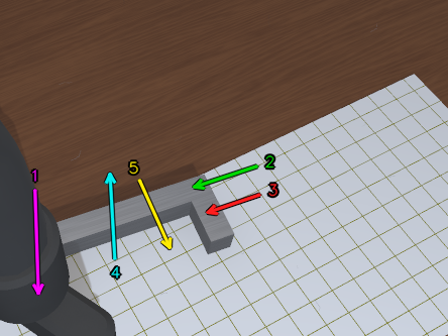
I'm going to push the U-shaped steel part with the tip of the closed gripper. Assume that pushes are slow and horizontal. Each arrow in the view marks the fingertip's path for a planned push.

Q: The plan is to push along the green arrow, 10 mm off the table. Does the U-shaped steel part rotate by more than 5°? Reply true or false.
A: false
